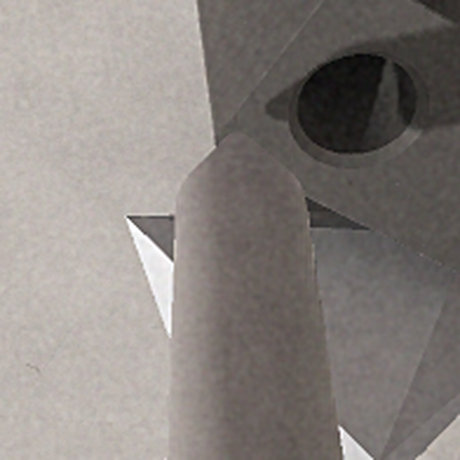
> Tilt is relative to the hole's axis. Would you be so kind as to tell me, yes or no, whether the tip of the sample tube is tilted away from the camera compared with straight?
Yes
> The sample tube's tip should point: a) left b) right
a
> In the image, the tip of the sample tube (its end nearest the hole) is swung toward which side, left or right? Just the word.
right
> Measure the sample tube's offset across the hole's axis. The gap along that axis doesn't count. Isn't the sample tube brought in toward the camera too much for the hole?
Yes
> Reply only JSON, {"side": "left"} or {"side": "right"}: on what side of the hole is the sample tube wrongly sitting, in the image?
{"side": "left"}
